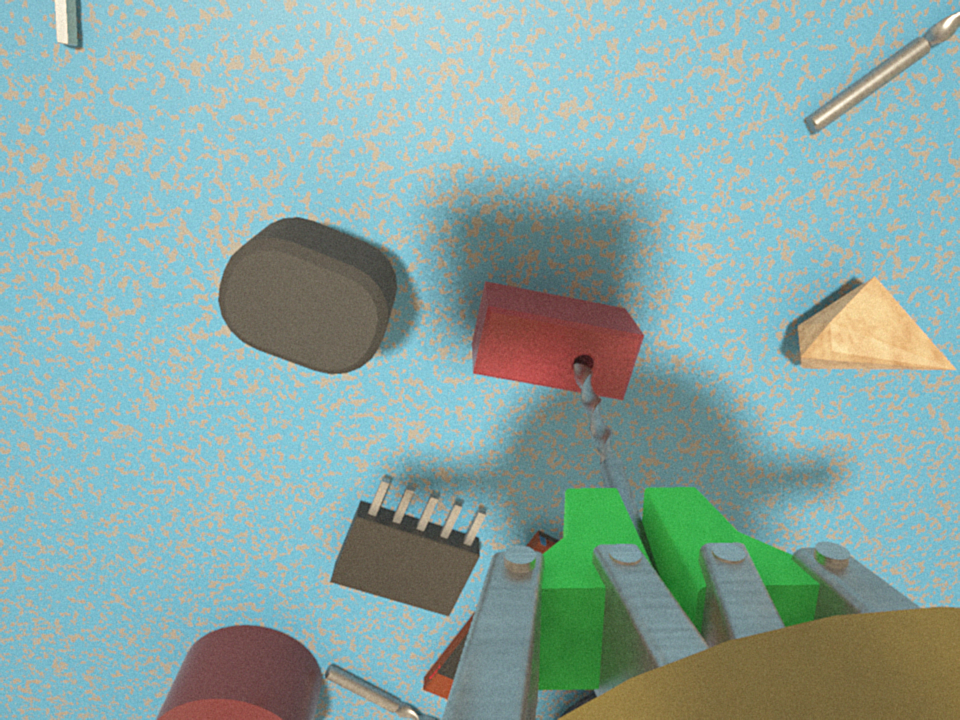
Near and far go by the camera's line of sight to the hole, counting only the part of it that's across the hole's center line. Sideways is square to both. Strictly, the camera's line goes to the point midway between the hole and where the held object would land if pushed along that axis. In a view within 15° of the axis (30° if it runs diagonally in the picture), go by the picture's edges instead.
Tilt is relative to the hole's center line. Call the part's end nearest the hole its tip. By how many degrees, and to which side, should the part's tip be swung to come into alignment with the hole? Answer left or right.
3 degrees, left
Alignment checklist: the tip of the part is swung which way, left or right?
right
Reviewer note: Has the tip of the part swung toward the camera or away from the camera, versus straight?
The tip has swung 7° toward the camera.
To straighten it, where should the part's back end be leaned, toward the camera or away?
It should be leaned toward the camera.
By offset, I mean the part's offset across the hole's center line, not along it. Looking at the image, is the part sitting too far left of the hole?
Yes
